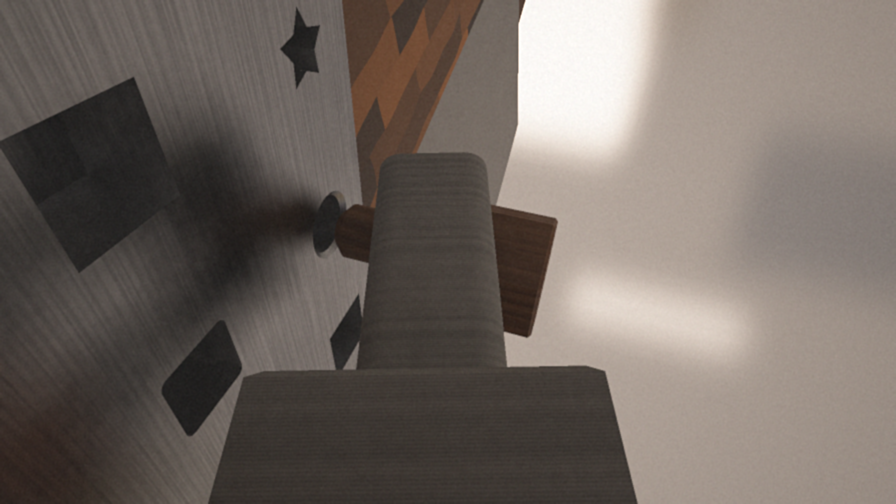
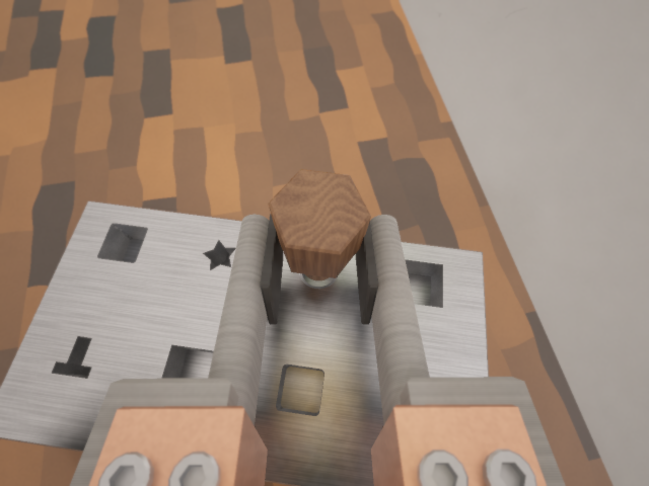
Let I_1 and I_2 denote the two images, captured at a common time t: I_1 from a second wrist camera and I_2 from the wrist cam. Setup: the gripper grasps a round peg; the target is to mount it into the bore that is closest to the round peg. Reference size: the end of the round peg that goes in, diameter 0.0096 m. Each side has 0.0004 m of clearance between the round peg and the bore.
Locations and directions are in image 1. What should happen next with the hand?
It's lined up and straight, so slide it straight in.
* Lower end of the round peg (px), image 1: [342, 228]
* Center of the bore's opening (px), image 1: [330, 224]
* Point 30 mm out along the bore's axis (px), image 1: [495, 263]
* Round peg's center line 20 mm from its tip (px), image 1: [451, 254]
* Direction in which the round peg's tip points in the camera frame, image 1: [-0.95, -0.22, 0.22]
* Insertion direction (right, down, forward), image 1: [-0.95, -0.22, 0.22]
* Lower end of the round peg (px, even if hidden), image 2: [318, 267]
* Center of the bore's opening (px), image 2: [318, 268]
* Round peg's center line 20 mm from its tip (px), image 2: [319, 239]
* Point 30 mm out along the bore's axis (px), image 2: [318, 225]
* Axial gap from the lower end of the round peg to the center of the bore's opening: 2.5 mm
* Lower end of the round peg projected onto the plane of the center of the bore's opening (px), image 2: [318, 269]
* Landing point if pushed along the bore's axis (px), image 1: [330, 225]
